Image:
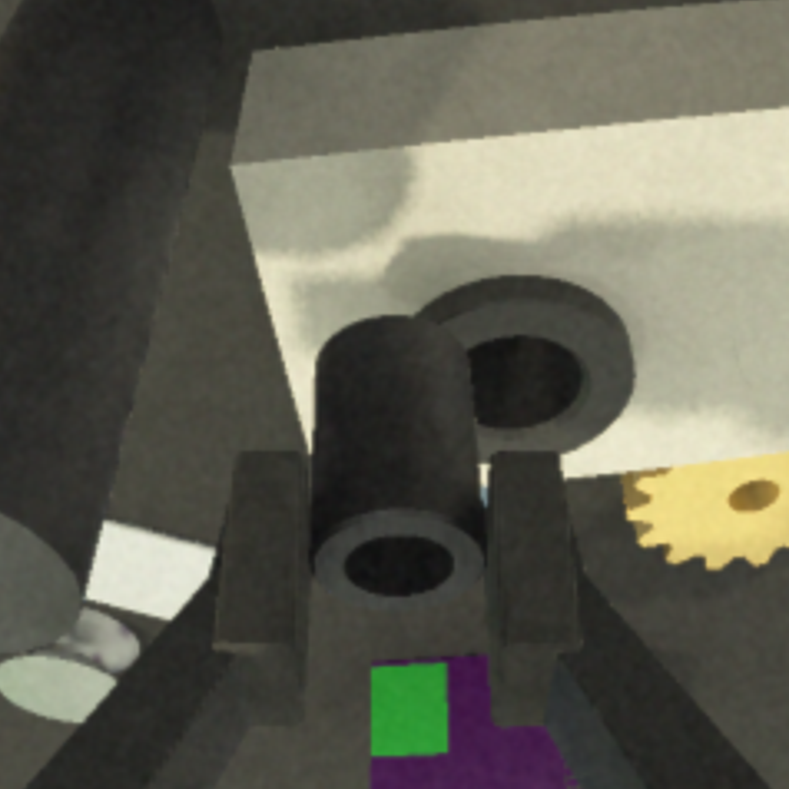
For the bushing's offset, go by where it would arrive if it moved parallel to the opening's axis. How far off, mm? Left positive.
16.1 mm
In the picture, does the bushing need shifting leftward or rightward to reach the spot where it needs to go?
It needs shifting rightward.
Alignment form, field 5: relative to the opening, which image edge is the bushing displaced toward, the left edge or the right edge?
Left edge
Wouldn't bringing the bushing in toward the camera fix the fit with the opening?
No
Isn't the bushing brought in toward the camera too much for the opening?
Yes
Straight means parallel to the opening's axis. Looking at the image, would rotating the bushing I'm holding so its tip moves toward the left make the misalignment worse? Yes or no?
Yes
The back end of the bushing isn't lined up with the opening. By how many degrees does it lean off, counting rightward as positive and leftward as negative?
+2°
